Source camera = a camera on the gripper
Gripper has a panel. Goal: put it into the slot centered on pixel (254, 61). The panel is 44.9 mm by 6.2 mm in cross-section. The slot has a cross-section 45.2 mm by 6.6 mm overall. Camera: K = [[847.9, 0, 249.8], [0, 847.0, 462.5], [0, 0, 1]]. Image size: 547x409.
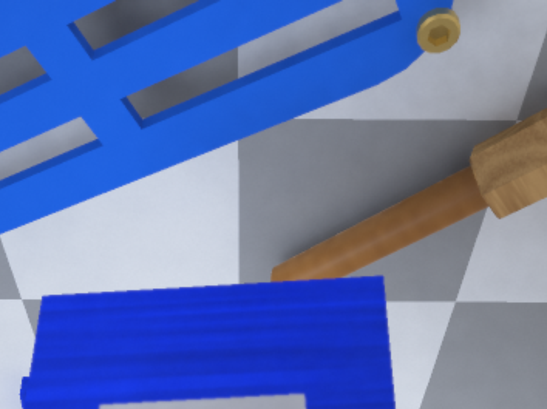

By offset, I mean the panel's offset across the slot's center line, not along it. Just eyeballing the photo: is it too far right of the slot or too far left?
It's too far left.
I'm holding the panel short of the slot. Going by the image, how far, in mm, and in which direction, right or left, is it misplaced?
5.5 mm, left
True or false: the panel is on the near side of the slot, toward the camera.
False
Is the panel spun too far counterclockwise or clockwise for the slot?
Clockwise
